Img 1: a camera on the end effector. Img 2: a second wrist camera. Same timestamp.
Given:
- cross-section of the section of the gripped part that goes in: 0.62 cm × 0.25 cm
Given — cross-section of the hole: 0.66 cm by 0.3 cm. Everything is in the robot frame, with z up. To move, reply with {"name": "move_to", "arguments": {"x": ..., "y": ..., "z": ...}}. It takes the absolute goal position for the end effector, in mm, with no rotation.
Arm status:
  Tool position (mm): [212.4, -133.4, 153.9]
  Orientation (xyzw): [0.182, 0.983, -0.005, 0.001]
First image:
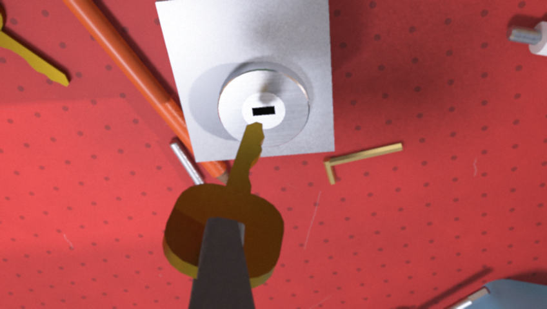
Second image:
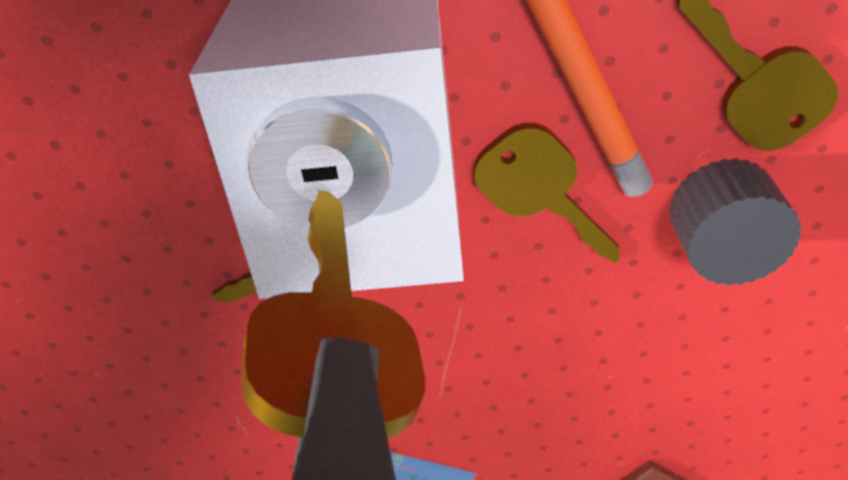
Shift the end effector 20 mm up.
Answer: {"name": "move_to", "arguments": {"x": 212.4, "y": -133.4, "z": 173.9}}

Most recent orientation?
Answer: [0.182, 0.983, -0.005, 0.001]
